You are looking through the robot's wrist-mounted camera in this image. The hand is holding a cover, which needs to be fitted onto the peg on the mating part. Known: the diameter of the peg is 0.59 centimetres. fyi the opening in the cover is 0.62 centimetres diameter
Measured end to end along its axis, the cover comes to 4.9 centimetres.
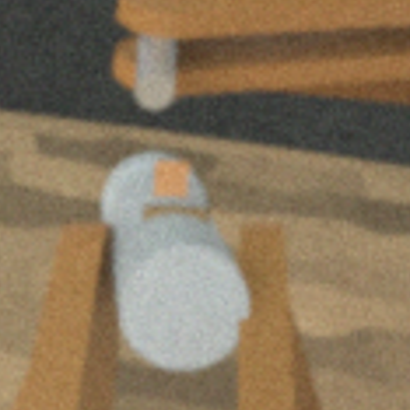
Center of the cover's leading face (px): (152, 202)
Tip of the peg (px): (154, 91)
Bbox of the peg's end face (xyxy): [135, 73, 174, 109]
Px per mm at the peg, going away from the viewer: 6.2
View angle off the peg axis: 23 degrees
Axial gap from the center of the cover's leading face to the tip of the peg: 26 mm
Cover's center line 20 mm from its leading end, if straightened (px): (149, 287)
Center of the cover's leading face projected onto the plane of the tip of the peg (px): (155, 119)
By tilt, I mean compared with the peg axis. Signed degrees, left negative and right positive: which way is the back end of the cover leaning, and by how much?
+3°
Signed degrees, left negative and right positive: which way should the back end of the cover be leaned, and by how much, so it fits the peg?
-3°
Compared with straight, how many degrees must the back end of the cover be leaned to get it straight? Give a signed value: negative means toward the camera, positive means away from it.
+18°
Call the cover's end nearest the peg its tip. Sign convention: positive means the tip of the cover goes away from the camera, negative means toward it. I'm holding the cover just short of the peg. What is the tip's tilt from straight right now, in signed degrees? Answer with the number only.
18
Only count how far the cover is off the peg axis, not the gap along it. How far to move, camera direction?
4 mm toward the camera.
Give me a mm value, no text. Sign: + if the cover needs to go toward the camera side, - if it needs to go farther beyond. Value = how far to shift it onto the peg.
4
